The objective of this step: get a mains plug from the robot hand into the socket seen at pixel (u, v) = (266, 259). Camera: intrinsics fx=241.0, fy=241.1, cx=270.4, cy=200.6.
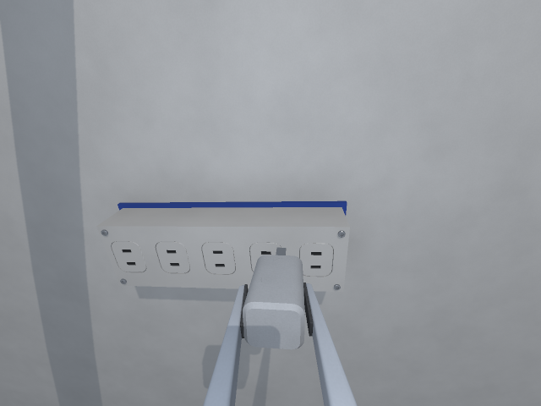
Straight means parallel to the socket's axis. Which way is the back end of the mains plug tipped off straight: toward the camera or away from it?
The back end is tipped toward the camera.
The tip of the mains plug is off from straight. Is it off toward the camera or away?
away
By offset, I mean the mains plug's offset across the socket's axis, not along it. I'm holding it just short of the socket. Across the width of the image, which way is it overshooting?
To the right.
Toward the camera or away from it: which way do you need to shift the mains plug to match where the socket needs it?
Away
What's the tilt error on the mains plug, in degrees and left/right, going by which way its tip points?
1.6° right
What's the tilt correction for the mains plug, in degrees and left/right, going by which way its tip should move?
1.6° left
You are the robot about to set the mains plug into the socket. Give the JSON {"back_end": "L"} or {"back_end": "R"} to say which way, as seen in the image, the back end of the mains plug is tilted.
{"back_end": "L"}
